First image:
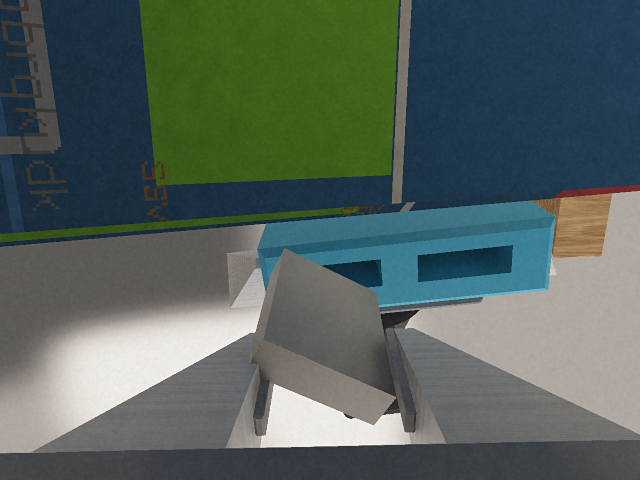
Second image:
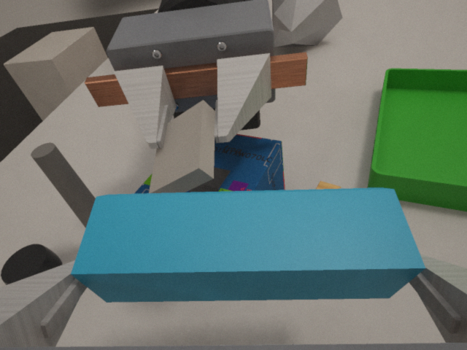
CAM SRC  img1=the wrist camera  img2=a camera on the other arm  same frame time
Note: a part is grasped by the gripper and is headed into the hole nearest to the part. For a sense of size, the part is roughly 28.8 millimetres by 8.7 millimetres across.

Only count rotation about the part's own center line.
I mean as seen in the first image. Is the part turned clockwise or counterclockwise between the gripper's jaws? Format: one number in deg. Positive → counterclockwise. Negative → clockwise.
-30

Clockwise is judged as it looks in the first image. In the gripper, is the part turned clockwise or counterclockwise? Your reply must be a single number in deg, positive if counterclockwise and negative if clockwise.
-30

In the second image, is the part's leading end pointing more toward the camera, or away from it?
Toward

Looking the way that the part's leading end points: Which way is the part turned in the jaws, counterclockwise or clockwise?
Clockwise

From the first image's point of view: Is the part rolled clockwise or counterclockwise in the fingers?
Clockwise
